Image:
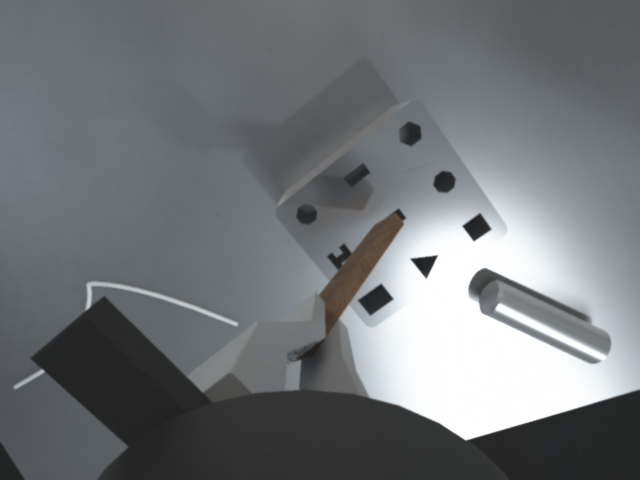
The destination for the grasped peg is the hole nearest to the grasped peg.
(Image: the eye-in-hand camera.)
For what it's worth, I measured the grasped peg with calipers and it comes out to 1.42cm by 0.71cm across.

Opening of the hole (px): (392, 221)
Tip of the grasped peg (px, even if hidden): (389, 223)
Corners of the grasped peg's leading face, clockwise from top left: (377, 224), (396, 213), (403, 222), (383, 232)
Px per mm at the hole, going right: 1.8
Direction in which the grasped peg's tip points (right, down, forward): [0.47, -0.51, 0.72]
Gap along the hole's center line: 22.6 mm
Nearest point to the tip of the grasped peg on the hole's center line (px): (399, 230)
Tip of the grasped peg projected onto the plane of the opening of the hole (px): (383, 214)
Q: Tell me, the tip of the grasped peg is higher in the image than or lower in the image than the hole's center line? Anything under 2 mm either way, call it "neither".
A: Higher
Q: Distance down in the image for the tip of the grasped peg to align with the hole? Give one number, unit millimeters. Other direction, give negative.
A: 3.9
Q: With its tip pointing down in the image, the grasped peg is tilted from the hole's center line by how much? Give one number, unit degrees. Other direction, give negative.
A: -17
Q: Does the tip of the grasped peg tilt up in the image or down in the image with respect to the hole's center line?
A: Up
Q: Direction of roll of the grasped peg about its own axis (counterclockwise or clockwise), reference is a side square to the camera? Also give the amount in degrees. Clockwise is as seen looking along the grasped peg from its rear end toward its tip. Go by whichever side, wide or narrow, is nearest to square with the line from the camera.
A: Clockwise, 21°
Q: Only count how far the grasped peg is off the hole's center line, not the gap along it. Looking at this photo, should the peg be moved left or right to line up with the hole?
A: It should be moved right.
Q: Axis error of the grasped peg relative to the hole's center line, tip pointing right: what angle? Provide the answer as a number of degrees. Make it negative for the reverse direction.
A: 28
